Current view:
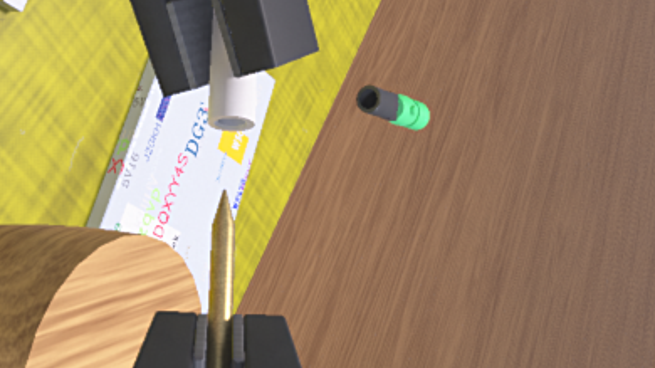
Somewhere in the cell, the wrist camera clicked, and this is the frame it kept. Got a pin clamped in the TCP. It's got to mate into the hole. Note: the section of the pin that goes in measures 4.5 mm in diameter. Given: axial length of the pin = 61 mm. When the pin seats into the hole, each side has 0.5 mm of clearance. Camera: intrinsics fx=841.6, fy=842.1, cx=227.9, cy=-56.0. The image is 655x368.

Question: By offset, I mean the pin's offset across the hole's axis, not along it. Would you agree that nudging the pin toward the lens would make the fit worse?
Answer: No
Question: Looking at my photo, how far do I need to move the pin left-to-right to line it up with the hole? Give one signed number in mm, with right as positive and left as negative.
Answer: +0.7 mm
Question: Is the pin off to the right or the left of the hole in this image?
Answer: The left
